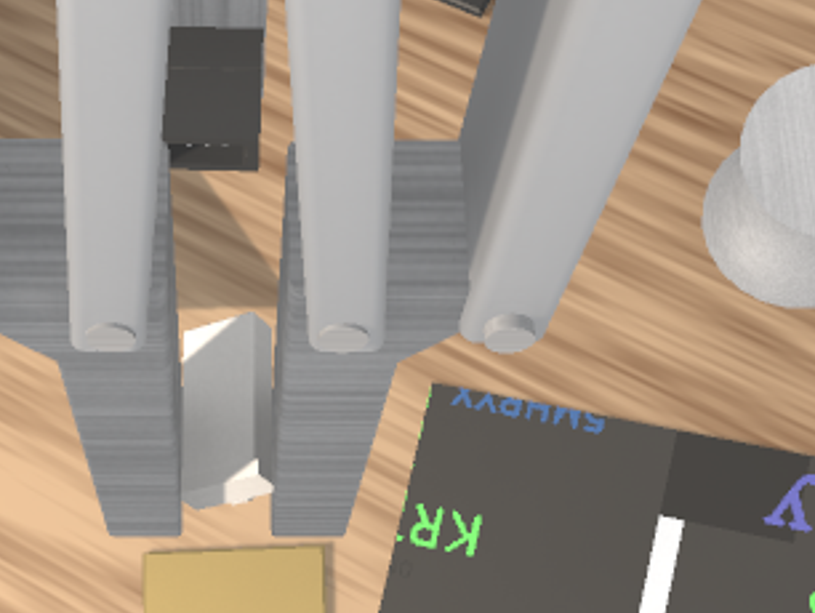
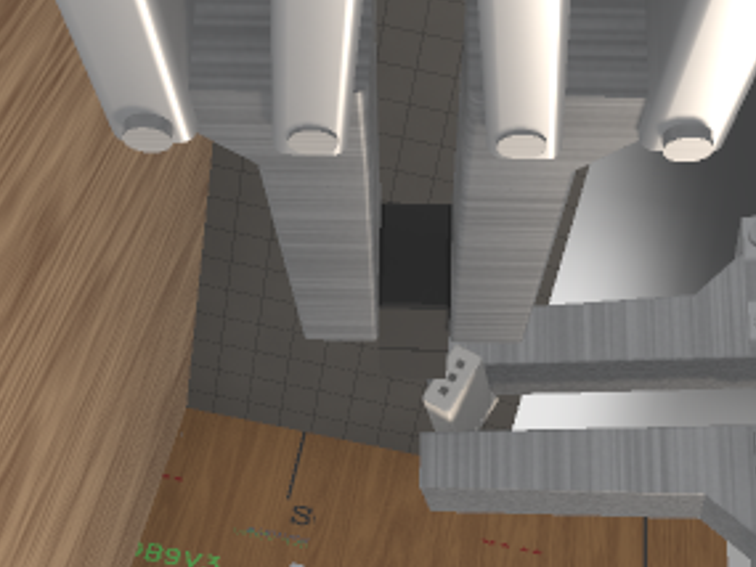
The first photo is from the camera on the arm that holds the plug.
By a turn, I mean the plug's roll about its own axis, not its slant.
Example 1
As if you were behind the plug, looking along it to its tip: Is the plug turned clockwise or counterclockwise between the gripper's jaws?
Counterclockwise
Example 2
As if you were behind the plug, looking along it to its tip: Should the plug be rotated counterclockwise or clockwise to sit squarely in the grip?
Clockwise
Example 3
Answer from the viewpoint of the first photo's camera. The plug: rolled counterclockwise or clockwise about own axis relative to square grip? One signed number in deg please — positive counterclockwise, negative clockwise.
31
